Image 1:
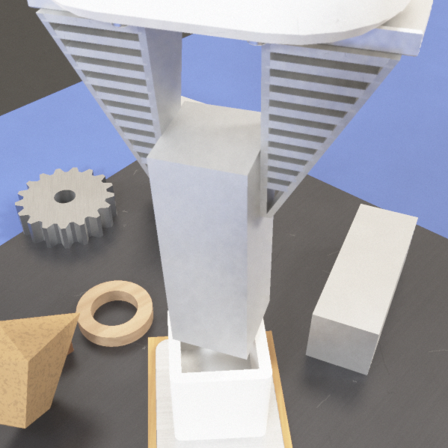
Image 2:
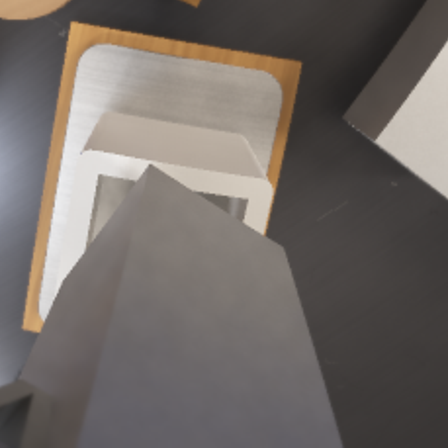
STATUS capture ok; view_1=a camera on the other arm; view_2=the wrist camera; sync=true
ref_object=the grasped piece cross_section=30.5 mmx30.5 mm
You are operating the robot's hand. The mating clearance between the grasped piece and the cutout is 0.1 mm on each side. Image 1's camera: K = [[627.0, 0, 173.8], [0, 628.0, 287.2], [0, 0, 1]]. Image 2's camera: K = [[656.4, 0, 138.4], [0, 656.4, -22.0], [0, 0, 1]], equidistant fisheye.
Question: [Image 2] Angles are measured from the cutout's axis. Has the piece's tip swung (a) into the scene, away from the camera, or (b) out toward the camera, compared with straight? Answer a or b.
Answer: b
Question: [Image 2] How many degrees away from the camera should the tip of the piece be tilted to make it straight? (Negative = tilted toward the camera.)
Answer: 2°
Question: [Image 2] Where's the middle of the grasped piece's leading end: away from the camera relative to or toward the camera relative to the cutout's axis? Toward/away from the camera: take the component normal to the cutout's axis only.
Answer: Toward
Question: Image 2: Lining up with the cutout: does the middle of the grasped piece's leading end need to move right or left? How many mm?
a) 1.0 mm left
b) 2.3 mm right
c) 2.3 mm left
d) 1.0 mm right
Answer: c
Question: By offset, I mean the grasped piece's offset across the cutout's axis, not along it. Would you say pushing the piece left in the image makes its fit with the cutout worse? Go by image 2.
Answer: No
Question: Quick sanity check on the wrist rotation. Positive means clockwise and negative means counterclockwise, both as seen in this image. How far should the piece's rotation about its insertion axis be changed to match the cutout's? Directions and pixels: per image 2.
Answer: -24°
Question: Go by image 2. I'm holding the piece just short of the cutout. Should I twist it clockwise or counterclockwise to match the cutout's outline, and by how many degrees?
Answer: Counterclockwise, 24 degrees.
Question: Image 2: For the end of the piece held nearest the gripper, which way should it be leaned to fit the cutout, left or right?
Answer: right
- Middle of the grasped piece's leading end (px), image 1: [221, 319]
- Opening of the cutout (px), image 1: [217, 340]
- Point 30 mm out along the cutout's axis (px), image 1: [217, 290]
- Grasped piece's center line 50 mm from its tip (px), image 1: [217, 228]
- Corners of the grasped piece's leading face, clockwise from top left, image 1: [199, 284], [269, 301], [246, 359], [172, 339]
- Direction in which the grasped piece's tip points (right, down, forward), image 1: [0.08, 0.66, 0.75]
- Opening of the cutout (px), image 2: [159, 255]
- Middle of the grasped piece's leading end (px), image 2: [171, 267]
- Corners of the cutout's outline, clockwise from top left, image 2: [98, 173], [248, 199], [217, 329], [75, 305]
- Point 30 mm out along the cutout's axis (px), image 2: [157, 324]
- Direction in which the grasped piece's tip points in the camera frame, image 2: [0.09, -0.01, 1.00]
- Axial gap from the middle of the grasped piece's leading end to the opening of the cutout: 10.2 mm
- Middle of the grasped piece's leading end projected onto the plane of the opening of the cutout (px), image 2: [171, 247]
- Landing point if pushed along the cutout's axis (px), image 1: [221, 336]
